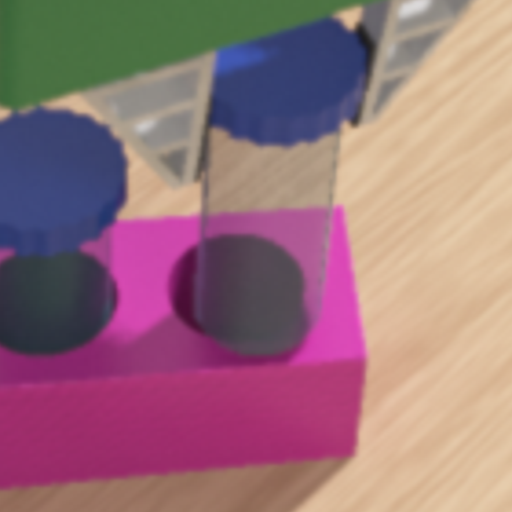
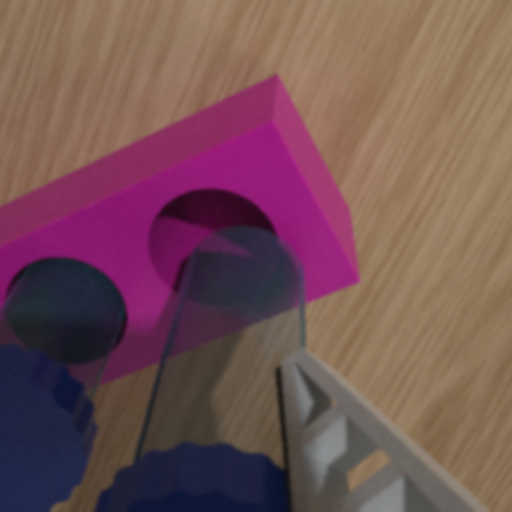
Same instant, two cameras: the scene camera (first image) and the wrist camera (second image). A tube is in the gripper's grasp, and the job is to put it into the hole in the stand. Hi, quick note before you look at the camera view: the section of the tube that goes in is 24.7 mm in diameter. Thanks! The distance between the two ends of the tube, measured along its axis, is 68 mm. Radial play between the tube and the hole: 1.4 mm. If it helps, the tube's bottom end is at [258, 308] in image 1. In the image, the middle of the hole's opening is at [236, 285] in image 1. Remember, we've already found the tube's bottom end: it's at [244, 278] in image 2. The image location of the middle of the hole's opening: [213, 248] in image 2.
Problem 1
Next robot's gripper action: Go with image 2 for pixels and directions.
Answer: Move the tube 7.4 mm to the left and 4.1 mm toward the viewer. Then slide it straight in.
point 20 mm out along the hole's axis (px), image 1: [240, 218]
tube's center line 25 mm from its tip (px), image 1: [265, 221]
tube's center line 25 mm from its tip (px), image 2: [235, 357]
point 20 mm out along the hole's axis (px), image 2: [200, 306]
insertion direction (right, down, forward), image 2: [0.09, -0.30, 0.95]
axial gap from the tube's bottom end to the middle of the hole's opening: 2.2 mm
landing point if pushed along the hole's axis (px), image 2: [245, 271]
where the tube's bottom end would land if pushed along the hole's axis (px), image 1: [257, 315]
